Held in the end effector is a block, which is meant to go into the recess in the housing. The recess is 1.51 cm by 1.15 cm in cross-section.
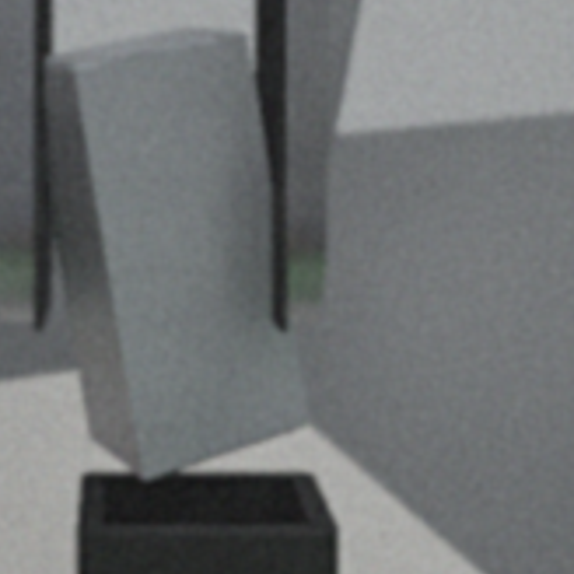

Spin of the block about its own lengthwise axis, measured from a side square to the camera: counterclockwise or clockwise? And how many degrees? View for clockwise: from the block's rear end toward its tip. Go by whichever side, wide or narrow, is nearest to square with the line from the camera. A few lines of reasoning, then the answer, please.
Across its tip, its midline runs from (116, 463) to (275, 410)
Square to the camera, that would run from (108, 450) to (286, 421)
So it's rolled about 23° counterclockwise
Answer: counterclockwise, 23 deg
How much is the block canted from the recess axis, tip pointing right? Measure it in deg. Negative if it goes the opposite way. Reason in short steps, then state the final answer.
Tip at (197, 436)
30 mm back along its center line: (136, 65)
If it were straight, that would be at (197, 58)
The difference has a component of 60.1 px left
At about 12.73 px/mm, that's 60.1 / 12.73 = 4.7 mm
Its rear end leans asin(4.7 / 30) = 9° that way, so its tip points right
Answer: 9
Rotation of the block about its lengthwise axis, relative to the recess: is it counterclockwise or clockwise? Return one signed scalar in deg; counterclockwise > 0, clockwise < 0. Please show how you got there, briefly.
Across its tip, its midline runs from (116, 463) to (275, 410)
Matched to the recess, that would run from (108, 450) to (286, 421)
So it's rolled about 23° counterclockwise
Answer: 23
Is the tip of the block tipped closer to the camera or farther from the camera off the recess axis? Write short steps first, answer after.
If it were straight, the block would be seen about 75° from end-on
It's seen about 69° from end-on
Its rear end leans 75 - 69 = 6° closer to the camera, so its tip points farther from the camera
Answer: farther
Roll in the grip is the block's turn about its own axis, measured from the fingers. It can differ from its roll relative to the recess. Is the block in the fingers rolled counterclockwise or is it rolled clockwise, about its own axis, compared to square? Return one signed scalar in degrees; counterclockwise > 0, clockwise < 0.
23
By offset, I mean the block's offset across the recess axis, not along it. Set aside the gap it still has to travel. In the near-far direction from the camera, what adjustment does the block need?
Move it nearer the camera.
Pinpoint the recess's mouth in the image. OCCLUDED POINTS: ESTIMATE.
(202, 500)
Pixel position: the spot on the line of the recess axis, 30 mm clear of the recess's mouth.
(202, 107)
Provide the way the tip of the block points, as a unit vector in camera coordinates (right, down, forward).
[0.16, 0.98, 0.09]
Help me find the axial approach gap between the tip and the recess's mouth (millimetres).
3.7 mm
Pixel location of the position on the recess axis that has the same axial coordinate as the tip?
(202, 452)
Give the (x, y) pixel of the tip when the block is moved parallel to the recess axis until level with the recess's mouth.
(197, 482)
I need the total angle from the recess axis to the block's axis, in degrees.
11 deg
